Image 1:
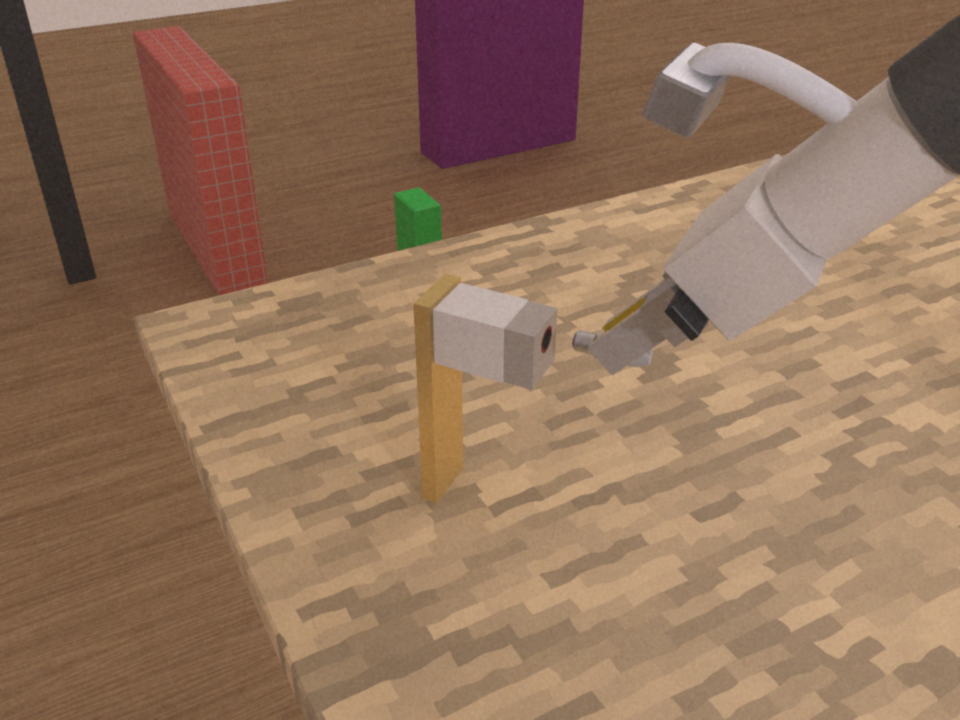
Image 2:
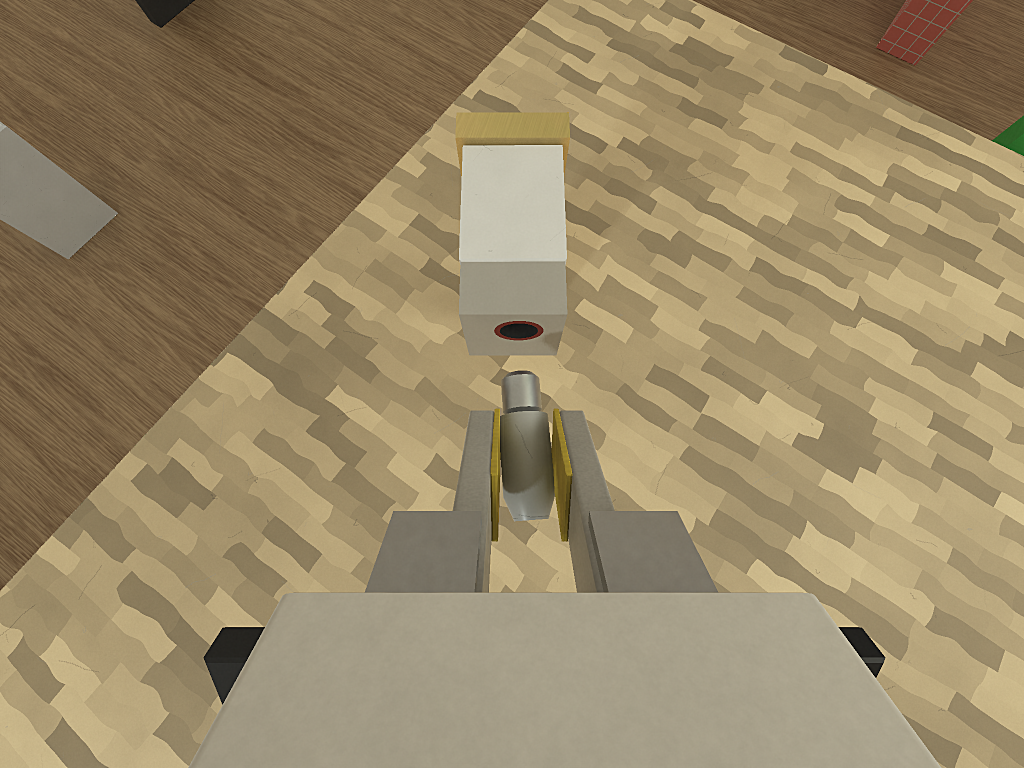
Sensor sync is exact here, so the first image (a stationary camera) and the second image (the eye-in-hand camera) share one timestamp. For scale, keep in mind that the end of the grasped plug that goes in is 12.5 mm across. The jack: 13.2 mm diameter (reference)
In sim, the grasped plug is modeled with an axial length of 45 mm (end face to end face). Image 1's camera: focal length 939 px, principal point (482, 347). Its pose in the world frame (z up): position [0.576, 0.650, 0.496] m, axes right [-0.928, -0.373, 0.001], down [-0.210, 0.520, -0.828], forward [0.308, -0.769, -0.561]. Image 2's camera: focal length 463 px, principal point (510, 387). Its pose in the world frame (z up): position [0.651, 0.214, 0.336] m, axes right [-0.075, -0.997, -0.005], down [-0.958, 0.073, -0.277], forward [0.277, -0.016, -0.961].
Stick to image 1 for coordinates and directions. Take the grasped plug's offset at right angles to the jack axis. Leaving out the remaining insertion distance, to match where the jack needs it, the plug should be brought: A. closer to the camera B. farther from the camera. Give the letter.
B
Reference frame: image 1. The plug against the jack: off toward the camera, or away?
toward the camera
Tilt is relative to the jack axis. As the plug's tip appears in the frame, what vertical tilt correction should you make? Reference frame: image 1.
Tip tilted up
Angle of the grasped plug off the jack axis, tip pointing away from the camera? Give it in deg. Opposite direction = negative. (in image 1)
-3
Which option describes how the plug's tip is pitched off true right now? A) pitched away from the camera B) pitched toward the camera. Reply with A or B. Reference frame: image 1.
B
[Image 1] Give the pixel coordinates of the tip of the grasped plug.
(574, 339)
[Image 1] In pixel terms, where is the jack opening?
(546, 339)
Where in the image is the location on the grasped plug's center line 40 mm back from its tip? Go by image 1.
(641, 354)
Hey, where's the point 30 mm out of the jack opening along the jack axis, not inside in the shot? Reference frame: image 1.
(594, 352)
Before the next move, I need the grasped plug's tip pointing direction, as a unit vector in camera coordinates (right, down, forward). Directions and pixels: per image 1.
[-0.93, -0.21, 0.31]
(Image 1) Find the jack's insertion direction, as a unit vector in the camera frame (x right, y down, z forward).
[-0.90, -0.25, 0.36]
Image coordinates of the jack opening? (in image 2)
(518, 331)
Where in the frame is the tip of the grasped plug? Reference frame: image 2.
(519, 374)
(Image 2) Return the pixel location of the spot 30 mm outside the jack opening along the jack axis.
(519, 416)
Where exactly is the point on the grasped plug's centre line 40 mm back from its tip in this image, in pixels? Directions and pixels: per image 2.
(529, 501)
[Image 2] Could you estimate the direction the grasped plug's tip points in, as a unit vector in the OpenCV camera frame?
[-0.07, -0.96, 0.28]
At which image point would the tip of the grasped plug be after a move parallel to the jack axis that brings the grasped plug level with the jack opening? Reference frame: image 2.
(519, 325)
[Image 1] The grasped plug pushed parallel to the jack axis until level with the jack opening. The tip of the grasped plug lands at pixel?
(546, 332)
